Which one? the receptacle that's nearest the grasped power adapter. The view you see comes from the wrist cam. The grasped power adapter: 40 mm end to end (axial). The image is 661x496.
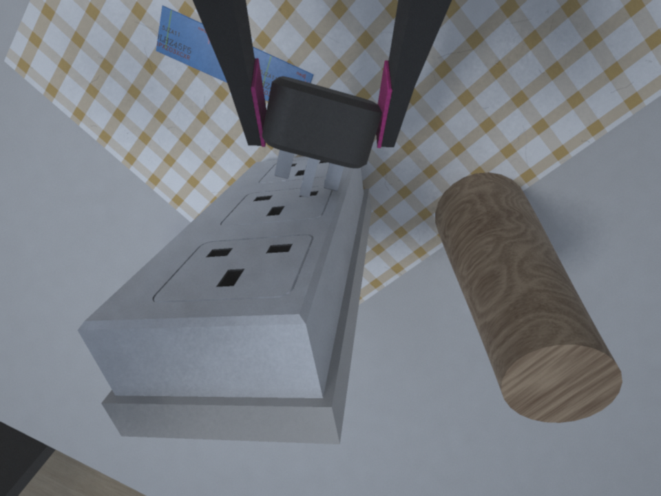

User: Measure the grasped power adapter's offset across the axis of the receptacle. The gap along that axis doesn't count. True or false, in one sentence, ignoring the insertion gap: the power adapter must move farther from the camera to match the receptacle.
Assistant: True, it must move farther from the camera.
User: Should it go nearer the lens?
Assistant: No
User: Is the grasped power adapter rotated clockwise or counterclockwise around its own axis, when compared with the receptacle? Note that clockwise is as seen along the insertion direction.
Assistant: Counterclockwise
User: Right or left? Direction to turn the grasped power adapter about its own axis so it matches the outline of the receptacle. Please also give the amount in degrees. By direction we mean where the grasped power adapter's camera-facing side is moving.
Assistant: 10 deg left
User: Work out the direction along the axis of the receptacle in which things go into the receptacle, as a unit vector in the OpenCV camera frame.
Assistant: [0.15, 0.88, 0.46]
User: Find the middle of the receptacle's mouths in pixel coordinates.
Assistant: (280, 204)
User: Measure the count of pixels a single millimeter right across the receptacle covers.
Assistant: 2.3
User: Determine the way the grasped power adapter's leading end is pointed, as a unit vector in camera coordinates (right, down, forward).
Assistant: [-0.25, 0.88, 0.40]
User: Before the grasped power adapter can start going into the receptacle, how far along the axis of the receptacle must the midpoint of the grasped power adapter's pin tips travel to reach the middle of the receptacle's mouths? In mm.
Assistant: 6.1 mm
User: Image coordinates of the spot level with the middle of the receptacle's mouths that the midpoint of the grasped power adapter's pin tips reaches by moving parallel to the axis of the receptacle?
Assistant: (307, 202)
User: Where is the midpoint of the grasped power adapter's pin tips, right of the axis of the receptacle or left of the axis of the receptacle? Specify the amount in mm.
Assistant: 11.8 mm right
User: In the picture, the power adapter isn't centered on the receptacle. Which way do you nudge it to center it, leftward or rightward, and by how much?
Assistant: Leftward, 11.8 mm
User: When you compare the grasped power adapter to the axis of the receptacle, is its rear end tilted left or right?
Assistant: Right
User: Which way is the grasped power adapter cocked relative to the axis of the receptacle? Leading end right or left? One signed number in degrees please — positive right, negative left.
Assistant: -24
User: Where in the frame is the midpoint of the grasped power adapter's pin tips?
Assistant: (305, 188)
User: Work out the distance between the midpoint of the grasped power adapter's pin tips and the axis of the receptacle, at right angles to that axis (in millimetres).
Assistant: 12.7
